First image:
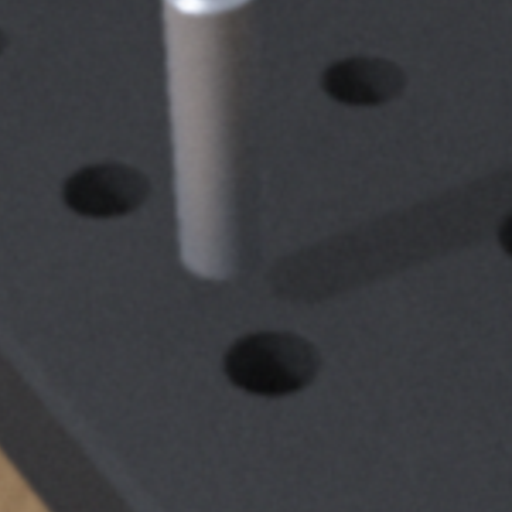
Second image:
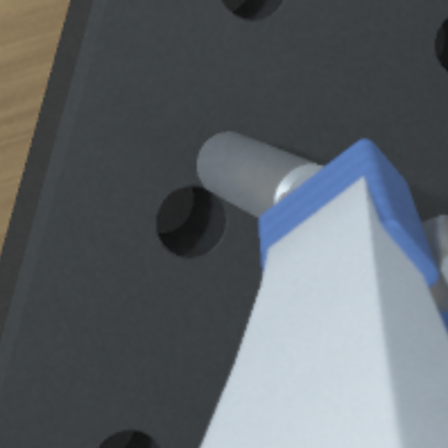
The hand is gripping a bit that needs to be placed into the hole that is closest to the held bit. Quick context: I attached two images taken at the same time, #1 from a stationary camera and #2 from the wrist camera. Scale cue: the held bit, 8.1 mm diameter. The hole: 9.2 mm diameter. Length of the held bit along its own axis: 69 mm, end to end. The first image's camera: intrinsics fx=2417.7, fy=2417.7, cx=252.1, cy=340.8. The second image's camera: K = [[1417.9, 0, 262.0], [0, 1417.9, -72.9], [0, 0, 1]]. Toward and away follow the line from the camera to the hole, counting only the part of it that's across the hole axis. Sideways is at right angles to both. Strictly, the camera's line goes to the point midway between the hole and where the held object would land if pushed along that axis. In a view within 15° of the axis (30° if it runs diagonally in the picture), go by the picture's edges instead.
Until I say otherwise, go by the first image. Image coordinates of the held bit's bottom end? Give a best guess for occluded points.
x=224, y=258
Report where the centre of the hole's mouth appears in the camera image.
x=273, y=360
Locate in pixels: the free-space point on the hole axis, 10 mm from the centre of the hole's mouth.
x=268, y=280
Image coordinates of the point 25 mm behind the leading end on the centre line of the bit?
x=212, y=38
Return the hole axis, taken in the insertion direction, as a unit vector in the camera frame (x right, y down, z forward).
[0.05, 0.74, 0.67]
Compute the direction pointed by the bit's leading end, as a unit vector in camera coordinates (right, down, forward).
[0.03, 0.75, 0.66]
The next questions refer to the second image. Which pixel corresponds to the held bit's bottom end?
x=225, y=163
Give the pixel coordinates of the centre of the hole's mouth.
x=192, y=222
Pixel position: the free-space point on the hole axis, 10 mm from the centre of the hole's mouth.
x=212, y=236
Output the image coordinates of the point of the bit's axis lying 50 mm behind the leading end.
x=384, y=237
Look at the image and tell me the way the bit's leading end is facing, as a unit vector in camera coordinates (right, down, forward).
[-0.32, 0.02, 0.95]
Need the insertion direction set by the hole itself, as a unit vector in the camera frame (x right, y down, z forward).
[-0.29, 0.02, 0.96]
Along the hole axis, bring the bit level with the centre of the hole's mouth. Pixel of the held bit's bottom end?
x=212, y=156
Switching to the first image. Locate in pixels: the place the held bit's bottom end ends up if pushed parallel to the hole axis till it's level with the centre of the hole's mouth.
x=228, y=308
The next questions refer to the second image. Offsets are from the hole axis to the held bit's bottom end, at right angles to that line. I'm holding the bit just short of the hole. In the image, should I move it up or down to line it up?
down
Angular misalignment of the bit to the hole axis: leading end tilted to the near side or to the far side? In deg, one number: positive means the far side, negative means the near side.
-1
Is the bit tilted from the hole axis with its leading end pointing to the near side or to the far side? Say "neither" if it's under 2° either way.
neither
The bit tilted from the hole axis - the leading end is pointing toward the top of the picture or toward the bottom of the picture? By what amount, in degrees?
Down, 1°
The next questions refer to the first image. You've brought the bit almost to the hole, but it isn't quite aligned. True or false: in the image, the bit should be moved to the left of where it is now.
False
